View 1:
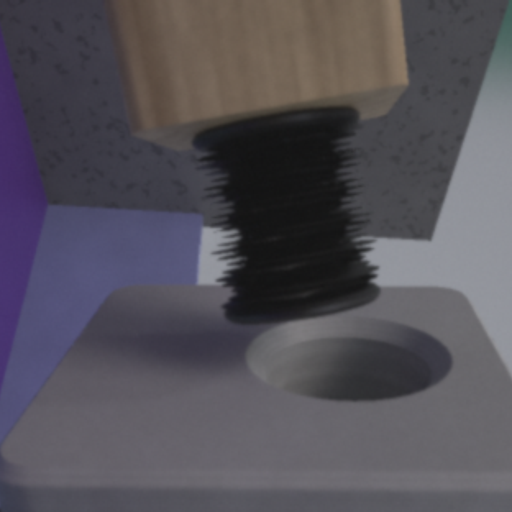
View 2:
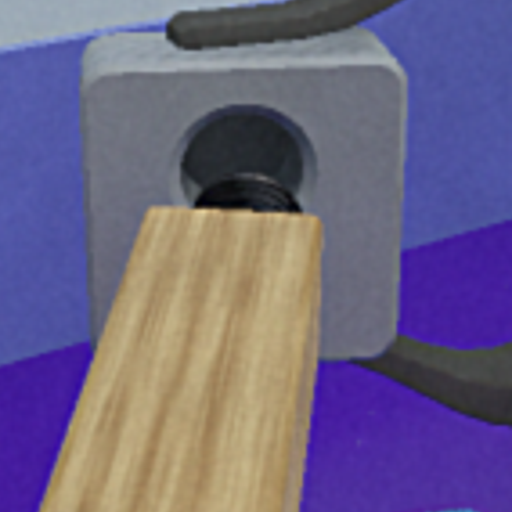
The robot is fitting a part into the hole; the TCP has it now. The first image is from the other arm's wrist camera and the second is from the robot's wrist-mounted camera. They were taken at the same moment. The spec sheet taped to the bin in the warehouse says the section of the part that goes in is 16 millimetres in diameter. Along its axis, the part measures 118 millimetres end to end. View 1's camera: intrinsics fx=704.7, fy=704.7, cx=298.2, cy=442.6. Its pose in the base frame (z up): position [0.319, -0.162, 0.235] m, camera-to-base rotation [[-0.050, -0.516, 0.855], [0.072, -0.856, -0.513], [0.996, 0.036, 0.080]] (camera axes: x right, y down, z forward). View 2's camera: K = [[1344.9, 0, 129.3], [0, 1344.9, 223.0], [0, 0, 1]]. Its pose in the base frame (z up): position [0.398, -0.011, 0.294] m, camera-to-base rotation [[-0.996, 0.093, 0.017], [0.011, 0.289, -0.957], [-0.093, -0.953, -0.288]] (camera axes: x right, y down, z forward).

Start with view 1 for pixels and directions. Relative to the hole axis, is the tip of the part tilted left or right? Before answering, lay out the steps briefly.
Tip at (303, 308)
20 mm back along its center line: (268, 83)
If it were straight, that would be at (304, 77)
The difference has a component of 38.8 px left
At about 11.63 px/mm, that's 38.8 / 11.63 = 3.3 mm
Its back end leans asin(3.3 / 20) = 9° that way, so its tip points right
So: Right
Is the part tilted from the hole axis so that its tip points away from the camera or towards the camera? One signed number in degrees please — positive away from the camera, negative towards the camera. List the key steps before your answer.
If it were straight, the part would be seen about 70° from end-on
It's seen about 82° from end-on
Its back end leans 82 - 70 = 12° away from the camera, so its tip points towards the camera
So: -12
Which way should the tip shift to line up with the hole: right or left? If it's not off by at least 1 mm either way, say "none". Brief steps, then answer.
Tip at (303, 308), hole at (348, 353)
Gap along the axis ≈ 4.9 mm
Pushed straight in, it lands at (302, 354)
Its miss has a component of 45.4 px left
Scale that way ≈ 9.87 px/mm
Offset = 45.4 / 9.87 = 4.6 mm
So: Right
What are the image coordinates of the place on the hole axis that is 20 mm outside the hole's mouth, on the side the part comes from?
(357, 141)
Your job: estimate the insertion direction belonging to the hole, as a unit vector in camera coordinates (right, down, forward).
[0.00, 0.86, 0.52]
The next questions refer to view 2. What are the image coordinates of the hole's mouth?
(243, 176)
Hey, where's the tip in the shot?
(247, 220)
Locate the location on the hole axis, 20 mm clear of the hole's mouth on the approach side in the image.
(258, 228)
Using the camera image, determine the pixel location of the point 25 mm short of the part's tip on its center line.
(224, 323)
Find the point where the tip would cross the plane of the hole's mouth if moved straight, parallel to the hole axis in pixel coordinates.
(244, 207)
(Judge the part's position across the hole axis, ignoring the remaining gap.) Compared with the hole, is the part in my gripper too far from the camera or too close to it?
It's too far from the camera.
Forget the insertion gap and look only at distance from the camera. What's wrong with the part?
Too far from the camera.
